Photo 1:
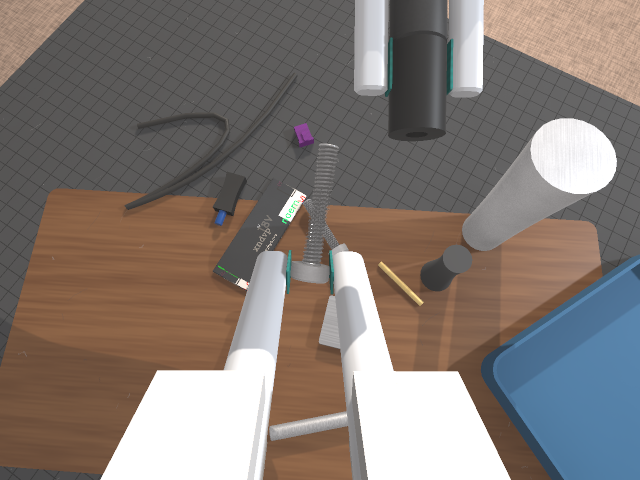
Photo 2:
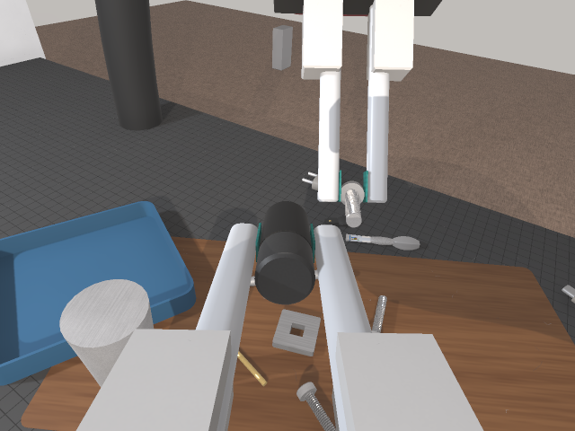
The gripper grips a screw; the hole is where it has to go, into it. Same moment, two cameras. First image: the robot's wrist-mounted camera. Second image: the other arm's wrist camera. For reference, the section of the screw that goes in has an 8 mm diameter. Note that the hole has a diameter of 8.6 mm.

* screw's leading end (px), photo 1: (329, 145)
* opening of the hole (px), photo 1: (416, 134)
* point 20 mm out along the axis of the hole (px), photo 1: (415, 186)
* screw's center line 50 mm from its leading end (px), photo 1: (309, 273)
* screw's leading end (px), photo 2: (353, 220)
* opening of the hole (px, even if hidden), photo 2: (285, 222)
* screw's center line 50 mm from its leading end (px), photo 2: (351, 193)
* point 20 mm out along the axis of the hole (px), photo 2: (286, 207)
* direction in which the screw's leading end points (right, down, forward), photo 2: [-0.14, 0.32, -0.94]
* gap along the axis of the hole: 5 mm
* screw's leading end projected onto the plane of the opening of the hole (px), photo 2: (355, 224)
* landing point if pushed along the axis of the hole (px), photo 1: (329, 133)

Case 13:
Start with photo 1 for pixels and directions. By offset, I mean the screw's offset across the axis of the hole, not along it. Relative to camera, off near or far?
Near

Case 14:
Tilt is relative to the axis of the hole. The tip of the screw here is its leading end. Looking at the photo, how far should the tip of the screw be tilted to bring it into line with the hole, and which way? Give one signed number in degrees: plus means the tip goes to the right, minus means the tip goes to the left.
-8°

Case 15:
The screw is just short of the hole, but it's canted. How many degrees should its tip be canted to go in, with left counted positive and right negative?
+8°

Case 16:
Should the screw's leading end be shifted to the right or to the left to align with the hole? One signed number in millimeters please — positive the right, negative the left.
33

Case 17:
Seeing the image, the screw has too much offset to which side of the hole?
The left

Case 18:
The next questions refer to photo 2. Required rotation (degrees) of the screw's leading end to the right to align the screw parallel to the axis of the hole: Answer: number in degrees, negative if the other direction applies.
7

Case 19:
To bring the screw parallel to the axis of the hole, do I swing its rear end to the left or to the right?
left

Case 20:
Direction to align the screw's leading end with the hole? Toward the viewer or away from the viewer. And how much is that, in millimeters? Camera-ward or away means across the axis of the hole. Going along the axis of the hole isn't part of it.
toward, 8 mm
